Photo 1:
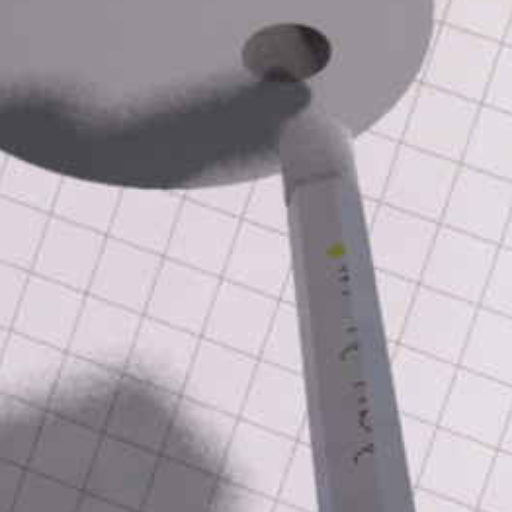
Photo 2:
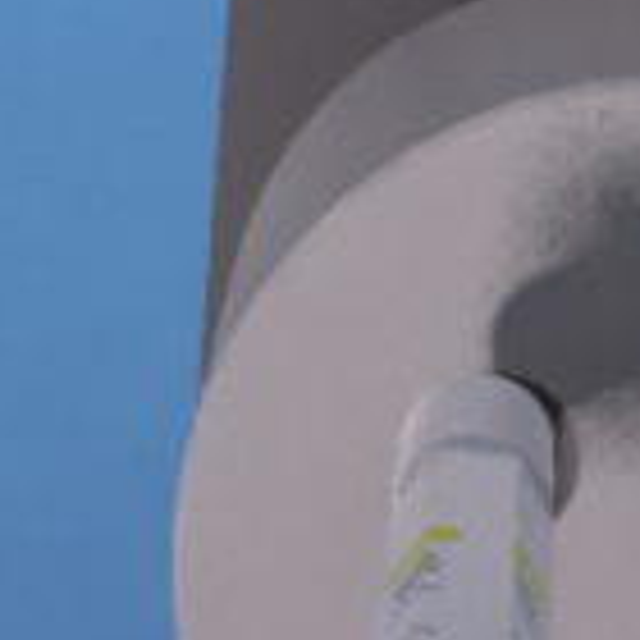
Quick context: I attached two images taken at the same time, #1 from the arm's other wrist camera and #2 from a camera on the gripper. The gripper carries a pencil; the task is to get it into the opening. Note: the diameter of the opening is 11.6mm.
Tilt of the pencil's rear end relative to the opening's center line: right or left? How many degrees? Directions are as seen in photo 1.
2 degrees right

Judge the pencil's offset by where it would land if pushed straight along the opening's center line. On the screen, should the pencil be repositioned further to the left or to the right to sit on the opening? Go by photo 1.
It should be repositioned further to the left.

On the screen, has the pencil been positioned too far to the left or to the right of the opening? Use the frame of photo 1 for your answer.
It has been positioned too far to the right.

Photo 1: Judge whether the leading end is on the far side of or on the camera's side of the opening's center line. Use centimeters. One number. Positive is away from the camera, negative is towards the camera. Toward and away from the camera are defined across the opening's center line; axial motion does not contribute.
0.4

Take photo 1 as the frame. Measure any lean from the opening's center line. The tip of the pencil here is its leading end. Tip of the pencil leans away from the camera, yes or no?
Yes

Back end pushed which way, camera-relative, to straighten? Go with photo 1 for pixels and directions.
Away from the camera.
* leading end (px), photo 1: (314, 136)
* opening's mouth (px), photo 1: (286, 54)
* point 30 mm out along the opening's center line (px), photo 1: (302, 256)
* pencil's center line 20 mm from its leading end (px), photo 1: (332, 265)
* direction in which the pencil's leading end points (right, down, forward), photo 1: [-0.16, -0.68, 0.72]
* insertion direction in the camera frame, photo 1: [-0.13, -0.75, 0.65]
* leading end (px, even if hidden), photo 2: (478, 438)
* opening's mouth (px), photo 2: (491, 460)
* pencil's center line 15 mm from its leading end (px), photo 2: (469, 554)
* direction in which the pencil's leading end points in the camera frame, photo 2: [0.06, -0.13, 0.99]
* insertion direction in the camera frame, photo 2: [0.00, -0.04, 1.00]
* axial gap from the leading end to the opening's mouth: 1.0 cm
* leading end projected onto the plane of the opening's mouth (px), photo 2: (474, 384)
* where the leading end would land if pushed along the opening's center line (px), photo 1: (308, 74)

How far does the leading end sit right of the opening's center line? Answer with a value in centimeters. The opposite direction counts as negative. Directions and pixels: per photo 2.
-0.1

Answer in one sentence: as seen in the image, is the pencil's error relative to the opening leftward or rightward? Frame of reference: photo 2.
Its error is leftward.
